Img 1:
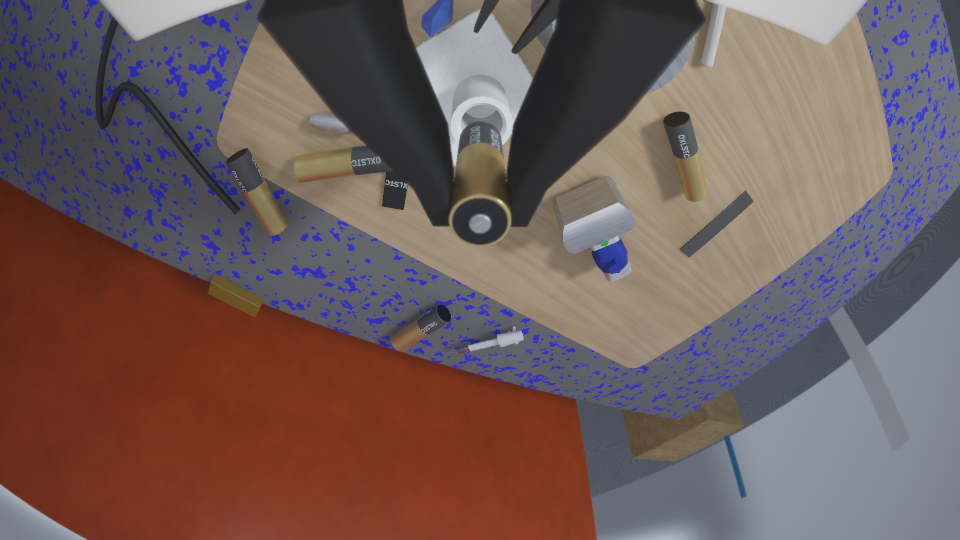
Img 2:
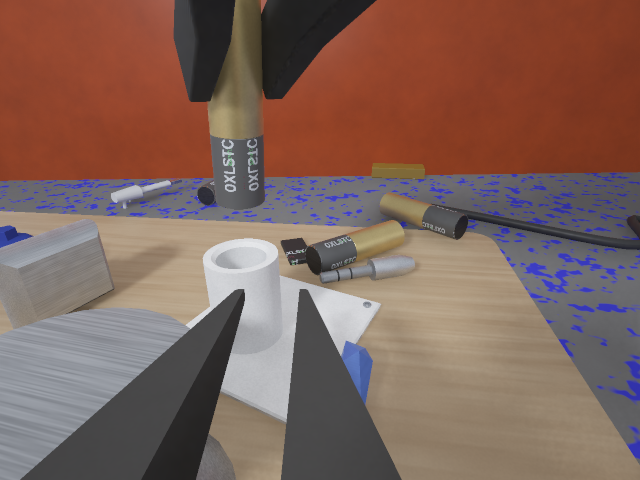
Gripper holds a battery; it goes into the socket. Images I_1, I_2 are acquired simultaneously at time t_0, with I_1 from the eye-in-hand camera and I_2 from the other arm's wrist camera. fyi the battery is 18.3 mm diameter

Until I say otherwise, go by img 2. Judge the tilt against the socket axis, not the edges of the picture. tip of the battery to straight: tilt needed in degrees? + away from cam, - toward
-3°
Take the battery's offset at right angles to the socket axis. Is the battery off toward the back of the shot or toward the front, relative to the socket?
Toward the front
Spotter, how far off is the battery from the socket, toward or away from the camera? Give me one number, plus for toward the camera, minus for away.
+2 mm
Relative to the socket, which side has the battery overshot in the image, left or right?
Right
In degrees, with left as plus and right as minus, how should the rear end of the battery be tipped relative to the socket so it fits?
+3°
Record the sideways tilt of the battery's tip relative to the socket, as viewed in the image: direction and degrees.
Left, 3°
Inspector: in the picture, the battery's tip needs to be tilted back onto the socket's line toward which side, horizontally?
Right
